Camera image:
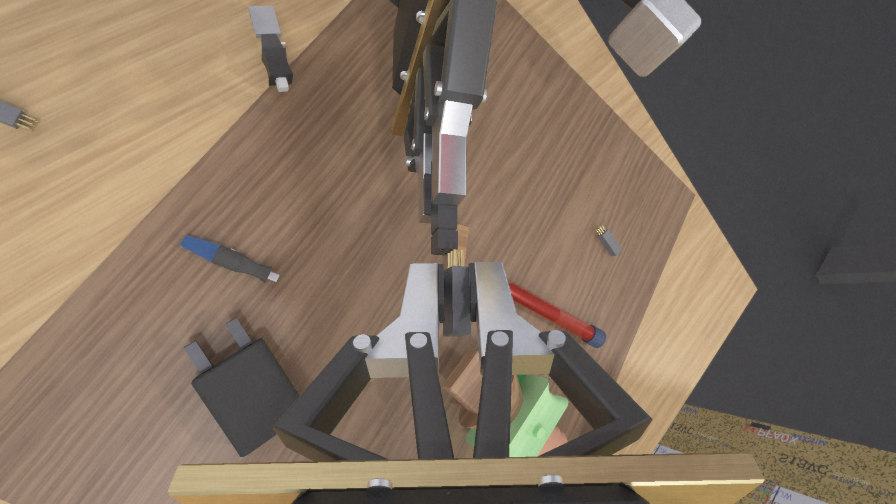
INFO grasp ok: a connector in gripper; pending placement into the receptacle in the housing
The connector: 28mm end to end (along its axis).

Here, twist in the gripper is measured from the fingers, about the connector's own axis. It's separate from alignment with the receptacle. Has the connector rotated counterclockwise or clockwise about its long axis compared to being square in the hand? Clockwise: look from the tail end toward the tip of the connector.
clockwise

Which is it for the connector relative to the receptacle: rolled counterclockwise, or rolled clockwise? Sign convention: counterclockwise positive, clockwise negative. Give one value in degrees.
-6.0

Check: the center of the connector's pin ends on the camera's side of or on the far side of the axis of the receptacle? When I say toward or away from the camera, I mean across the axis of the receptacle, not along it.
camera's side

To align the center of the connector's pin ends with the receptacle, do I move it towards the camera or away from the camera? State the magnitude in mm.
10 mm away

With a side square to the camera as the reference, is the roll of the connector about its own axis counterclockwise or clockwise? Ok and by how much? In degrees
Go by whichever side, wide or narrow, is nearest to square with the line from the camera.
23.2° clockwise
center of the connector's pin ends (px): x=455, y=251
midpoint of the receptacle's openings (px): x=444, y=251
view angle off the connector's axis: 75.0°
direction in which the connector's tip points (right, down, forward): [-0.01, -0.97, 0.26]
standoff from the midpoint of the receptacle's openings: 3 mm
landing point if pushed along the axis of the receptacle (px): x=455, y=243
